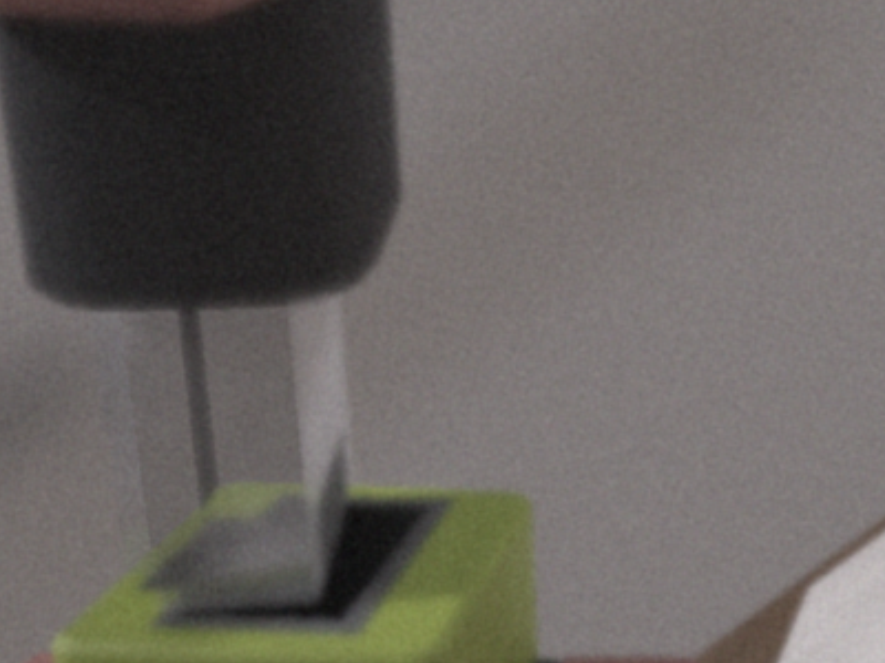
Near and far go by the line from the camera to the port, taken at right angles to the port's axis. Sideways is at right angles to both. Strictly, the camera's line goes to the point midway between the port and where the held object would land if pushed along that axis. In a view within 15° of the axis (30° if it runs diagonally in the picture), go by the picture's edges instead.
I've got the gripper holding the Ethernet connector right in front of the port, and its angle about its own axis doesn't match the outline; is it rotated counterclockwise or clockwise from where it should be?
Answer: It's rotated 12° counterclockwise from where it should be.

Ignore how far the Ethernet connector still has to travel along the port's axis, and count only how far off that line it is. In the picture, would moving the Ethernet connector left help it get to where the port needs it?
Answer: No

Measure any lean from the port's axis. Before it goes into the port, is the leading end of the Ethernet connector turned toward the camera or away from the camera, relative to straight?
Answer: away

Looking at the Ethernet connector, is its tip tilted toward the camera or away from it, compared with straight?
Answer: away

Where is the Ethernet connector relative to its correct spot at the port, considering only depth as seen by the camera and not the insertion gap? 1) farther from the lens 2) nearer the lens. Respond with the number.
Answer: 1

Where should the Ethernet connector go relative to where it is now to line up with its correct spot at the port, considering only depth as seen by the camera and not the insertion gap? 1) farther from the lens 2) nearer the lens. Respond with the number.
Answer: 2

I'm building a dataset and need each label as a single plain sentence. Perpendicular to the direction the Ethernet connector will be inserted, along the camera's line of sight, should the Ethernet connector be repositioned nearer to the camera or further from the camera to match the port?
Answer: It should be repositioned nearer to the camera.
